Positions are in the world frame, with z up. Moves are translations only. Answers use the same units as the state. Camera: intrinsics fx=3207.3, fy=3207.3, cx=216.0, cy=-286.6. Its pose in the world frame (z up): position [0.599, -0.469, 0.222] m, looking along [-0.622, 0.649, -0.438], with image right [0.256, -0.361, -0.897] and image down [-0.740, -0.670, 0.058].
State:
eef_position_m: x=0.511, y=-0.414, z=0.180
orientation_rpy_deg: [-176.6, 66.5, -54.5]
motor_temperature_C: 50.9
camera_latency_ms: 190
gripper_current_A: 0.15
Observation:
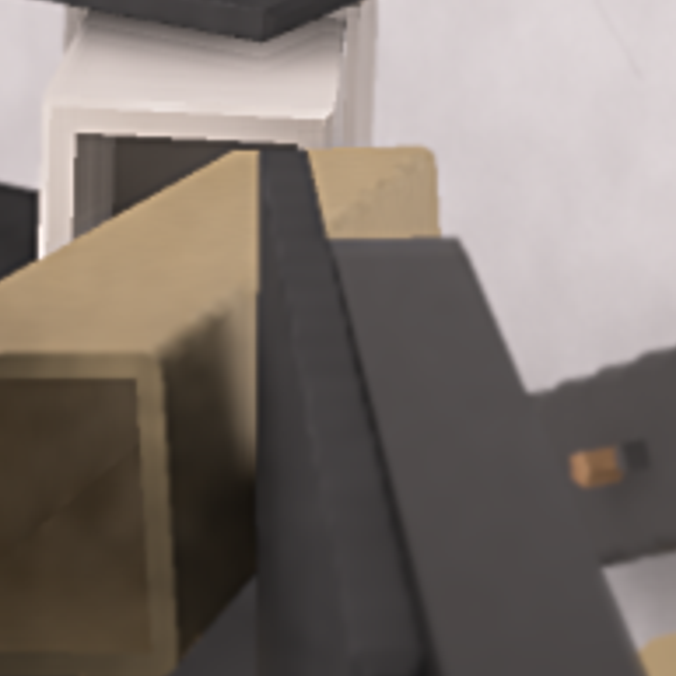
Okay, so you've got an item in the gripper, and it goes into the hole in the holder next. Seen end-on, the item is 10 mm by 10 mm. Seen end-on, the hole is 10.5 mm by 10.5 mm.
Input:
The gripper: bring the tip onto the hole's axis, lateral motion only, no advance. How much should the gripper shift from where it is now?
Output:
x=-0.003, y=0.003, z=0.006
